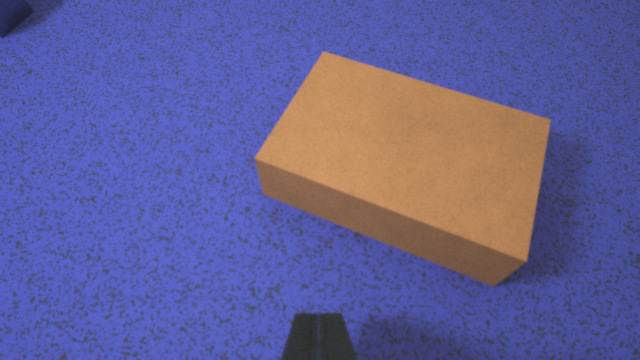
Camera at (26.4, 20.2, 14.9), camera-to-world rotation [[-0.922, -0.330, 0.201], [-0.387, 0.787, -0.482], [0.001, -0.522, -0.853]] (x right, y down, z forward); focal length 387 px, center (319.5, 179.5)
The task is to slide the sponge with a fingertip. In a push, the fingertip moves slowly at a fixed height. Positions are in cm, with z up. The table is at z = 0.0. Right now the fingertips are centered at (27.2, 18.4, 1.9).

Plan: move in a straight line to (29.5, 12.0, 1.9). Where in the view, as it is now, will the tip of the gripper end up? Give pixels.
(328, 163)

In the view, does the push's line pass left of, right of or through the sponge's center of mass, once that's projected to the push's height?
Left of it

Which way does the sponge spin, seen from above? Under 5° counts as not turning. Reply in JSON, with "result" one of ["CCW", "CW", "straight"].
{"result": "CW"}
